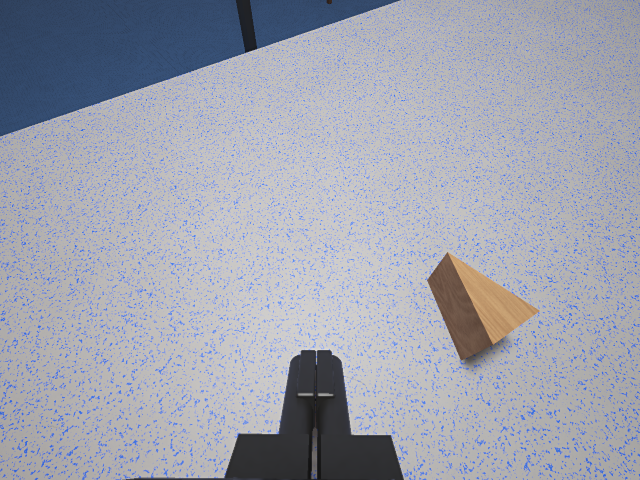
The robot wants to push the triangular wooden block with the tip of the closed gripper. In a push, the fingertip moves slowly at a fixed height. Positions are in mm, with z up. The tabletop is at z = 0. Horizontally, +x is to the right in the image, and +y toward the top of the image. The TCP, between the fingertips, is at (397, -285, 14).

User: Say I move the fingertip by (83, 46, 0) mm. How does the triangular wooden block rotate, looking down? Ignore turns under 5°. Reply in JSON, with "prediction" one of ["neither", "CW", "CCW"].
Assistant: {"prediction": "CW"}
